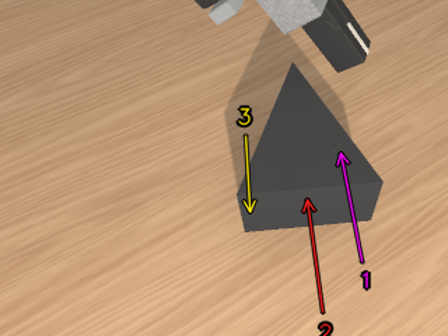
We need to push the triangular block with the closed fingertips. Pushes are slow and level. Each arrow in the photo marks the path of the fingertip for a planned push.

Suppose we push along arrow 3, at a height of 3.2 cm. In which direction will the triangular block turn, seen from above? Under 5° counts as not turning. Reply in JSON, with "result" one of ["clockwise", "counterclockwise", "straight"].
{"result": "counterclockwise"}
